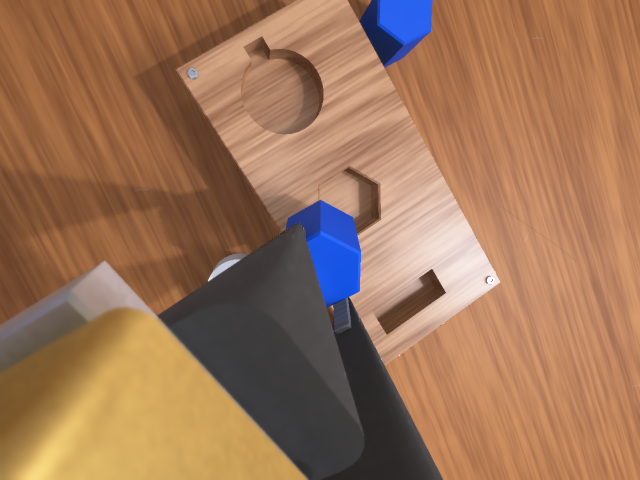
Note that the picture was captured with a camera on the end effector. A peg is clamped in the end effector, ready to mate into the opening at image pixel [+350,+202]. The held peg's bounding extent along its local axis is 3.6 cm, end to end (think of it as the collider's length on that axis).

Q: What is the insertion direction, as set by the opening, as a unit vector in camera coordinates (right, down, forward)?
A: [-0.19, -0.09, 0.98]
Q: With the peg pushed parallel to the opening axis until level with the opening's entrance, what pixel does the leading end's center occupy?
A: (315, 231)
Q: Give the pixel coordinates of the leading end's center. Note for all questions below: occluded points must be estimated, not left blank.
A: (320, 234)
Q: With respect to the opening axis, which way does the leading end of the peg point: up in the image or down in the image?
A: Up
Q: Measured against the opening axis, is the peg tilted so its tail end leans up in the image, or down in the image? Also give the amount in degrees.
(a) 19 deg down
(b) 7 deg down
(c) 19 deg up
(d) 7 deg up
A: a
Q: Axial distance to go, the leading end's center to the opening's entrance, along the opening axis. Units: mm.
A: 13.2 mm
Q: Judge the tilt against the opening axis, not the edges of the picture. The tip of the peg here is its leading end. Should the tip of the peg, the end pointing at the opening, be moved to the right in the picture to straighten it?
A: No
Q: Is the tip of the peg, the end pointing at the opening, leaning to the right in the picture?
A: Yes
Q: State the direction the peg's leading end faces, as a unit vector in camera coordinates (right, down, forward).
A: [0.00, -0.41, 0.91]
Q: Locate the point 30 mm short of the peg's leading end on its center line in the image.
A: (320, 265)
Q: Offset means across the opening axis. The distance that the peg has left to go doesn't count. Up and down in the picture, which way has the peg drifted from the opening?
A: Down
